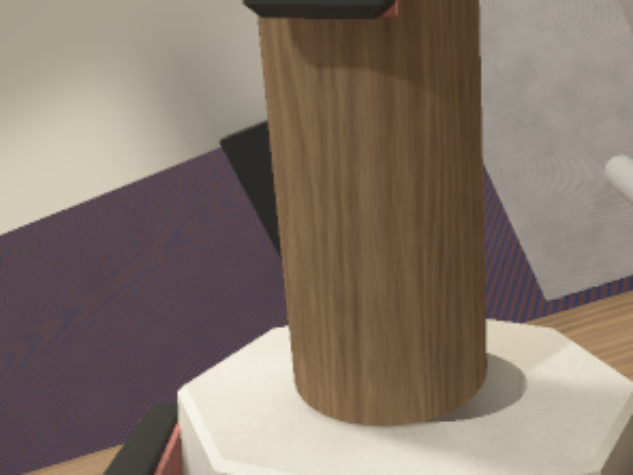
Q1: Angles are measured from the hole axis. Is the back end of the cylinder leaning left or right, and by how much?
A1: Left, 2°
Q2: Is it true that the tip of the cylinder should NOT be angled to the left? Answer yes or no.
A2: no
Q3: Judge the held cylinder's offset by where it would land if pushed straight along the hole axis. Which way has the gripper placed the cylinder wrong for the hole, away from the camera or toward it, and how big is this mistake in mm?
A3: Toward the camera, 2.4 mm.
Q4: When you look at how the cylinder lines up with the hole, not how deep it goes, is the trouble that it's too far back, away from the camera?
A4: No
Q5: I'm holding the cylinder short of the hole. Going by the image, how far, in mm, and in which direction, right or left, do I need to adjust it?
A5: 5.9 mm, right
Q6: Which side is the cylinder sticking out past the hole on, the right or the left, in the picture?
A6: left
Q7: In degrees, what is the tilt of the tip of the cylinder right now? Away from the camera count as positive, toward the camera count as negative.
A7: +10°
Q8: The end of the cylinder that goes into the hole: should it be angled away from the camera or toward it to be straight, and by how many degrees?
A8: Toward the camera, 10°
